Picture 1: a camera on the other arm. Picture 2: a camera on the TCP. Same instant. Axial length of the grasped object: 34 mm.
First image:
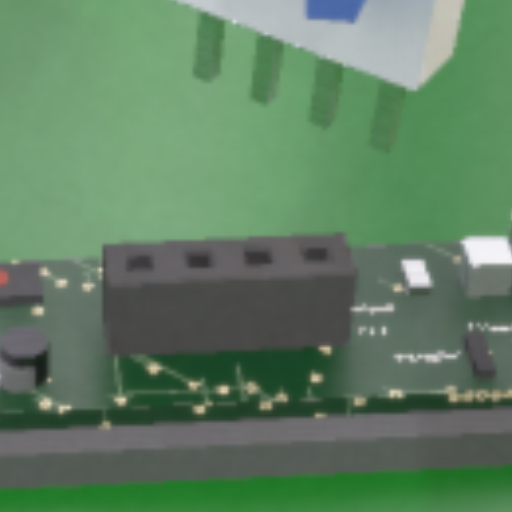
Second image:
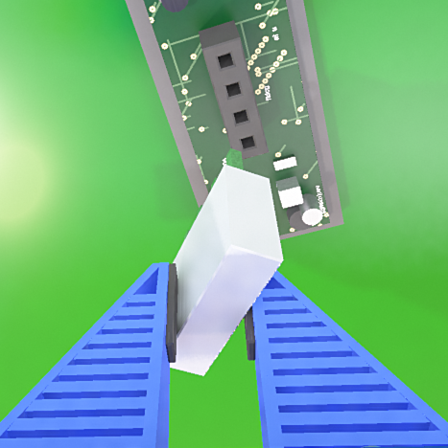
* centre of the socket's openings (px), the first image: (228, 257)
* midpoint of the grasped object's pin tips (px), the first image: (292, 109)
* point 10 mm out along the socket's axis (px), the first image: (232, 195)
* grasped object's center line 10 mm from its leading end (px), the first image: (302, 38)
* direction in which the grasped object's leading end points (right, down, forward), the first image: [0.00, 0.70, 0.72]
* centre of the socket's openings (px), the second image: (237, 104)
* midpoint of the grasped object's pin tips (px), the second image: (210, 196)
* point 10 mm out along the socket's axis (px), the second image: (242, 122)
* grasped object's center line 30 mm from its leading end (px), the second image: (215, 300)
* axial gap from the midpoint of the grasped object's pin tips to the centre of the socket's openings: 29.7 mm
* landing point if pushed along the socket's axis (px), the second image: (201, 131)
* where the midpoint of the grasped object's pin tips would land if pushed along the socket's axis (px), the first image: (274, 304)
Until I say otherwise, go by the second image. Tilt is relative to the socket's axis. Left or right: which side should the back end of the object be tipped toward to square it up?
Right
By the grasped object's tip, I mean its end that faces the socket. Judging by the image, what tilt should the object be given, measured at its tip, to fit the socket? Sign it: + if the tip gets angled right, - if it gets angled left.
-4°
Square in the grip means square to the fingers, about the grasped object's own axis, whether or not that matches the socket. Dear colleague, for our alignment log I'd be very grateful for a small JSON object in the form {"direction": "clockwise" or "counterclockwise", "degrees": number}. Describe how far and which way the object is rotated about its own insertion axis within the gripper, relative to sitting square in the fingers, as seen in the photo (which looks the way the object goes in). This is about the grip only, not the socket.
{"direction": "clockwise", "degrees": 26}
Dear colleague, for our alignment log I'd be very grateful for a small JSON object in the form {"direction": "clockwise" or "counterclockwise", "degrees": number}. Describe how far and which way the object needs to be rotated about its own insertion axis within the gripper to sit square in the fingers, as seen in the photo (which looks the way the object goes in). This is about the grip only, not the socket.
{"direction": "counterclockwise", "degrees": 26}
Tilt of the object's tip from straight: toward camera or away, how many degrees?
Toward, 2°
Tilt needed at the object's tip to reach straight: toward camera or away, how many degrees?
Away, 2°
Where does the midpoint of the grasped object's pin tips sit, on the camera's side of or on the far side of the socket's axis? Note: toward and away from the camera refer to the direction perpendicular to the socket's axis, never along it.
far side
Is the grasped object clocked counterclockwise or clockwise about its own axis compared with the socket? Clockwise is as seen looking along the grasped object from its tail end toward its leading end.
clockwise
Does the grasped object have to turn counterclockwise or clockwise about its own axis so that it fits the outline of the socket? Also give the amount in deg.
counterclockwise, 38 degrees
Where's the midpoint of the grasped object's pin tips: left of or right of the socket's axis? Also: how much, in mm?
left, 10.4 mm
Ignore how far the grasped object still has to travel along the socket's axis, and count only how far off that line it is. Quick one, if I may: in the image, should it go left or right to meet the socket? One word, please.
right
